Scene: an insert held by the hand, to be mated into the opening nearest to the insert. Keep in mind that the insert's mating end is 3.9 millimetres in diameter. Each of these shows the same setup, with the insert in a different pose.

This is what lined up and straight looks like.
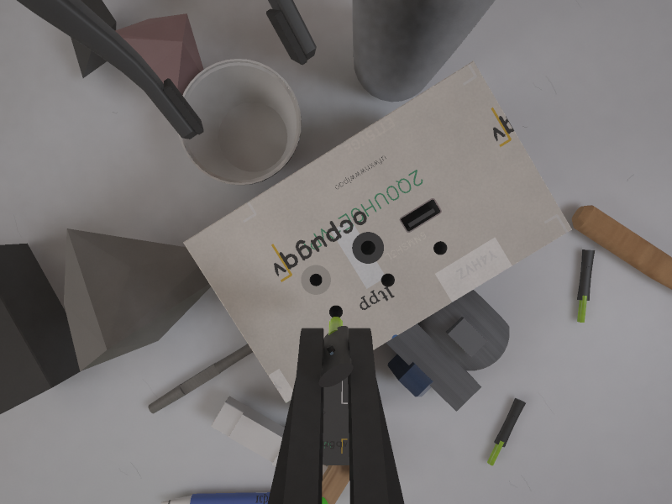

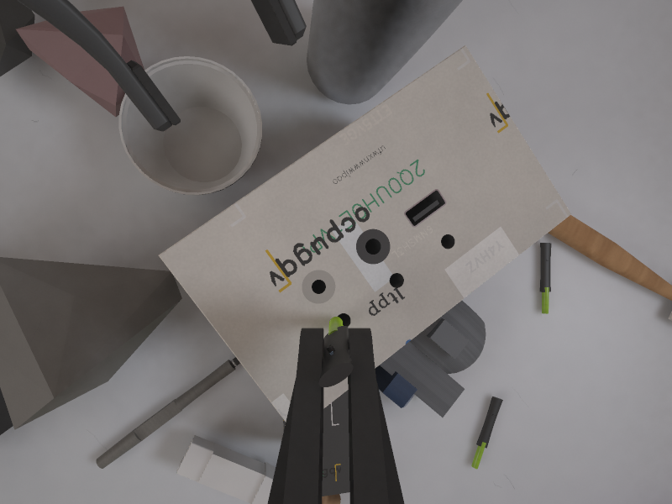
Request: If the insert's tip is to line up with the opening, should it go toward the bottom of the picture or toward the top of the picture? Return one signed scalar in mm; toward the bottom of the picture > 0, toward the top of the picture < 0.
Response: -1
